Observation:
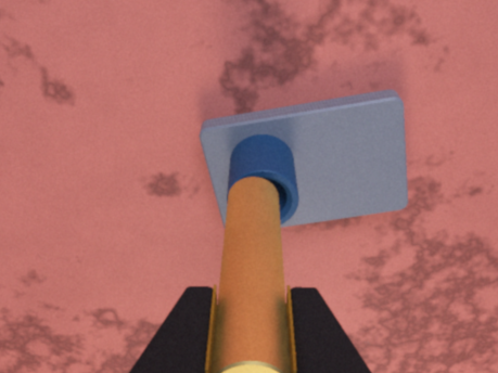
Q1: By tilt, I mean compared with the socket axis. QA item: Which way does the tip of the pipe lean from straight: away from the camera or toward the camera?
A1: The tip leans 2.9° away from the camera.
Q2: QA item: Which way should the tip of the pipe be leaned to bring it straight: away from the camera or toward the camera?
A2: The tip should be leaned 2.9° toward the camera.
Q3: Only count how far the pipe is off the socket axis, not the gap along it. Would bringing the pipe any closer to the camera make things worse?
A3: Yes
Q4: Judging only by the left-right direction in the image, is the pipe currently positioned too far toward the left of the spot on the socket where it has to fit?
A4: Yes
